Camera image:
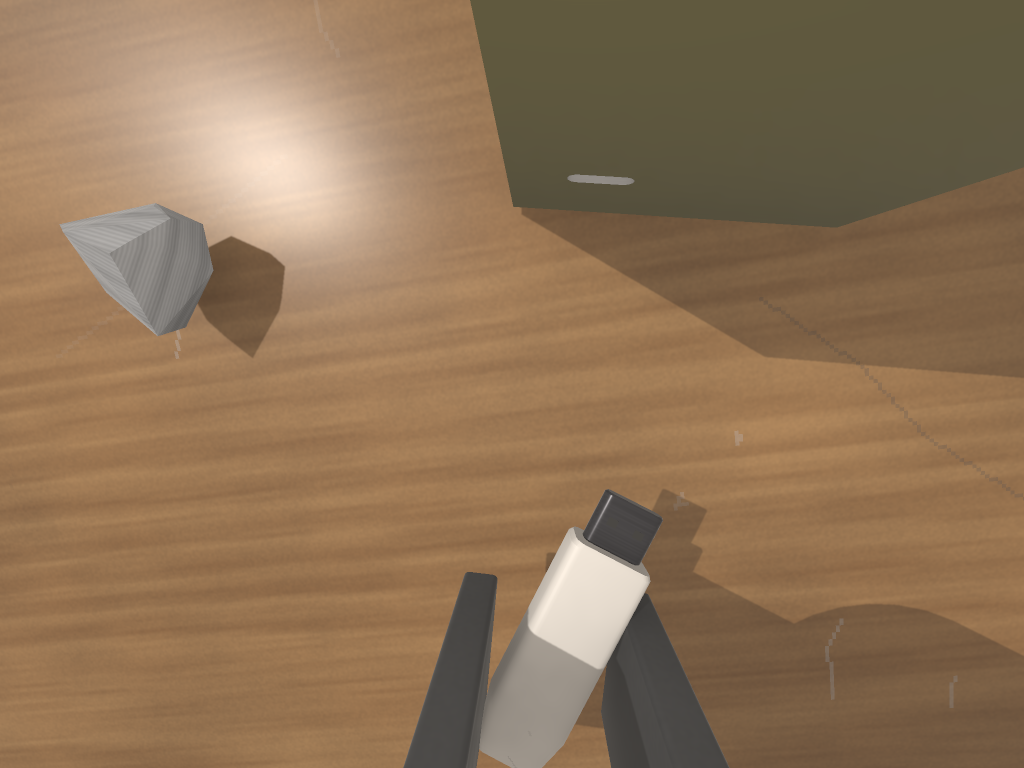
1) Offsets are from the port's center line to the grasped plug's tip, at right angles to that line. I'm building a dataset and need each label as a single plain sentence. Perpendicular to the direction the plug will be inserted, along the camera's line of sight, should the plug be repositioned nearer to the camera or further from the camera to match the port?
It should be repositioned further from the camera.
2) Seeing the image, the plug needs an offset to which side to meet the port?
The left
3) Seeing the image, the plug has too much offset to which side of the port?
The right
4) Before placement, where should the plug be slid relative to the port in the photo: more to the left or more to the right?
It should be slid more to the left.
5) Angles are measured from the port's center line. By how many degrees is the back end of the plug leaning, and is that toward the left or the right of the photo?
20.0°, toward the left.
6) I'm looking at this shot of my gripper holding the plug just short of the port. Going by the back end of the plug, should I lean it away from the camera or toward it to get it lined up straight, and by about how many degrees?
Away from the camera, 11.6°
